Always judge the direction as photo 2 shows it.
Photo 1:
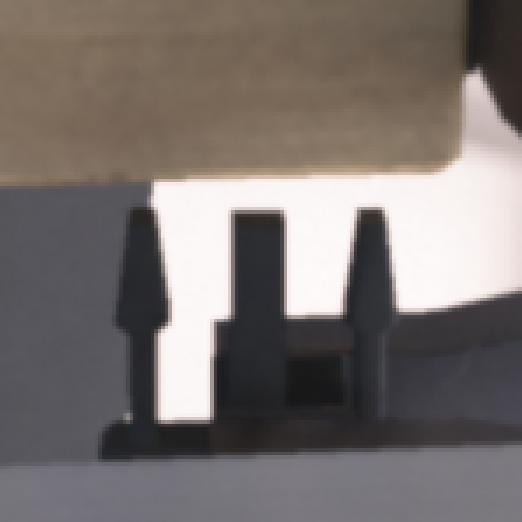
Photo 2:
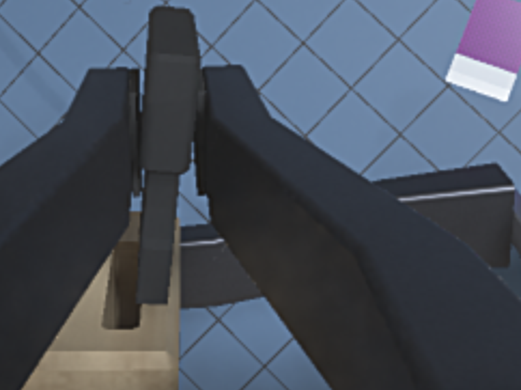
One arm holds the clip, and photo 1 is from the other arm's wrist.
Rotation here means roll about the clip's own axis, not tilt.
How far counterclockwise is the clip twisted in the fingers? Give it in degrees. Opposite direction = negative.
0
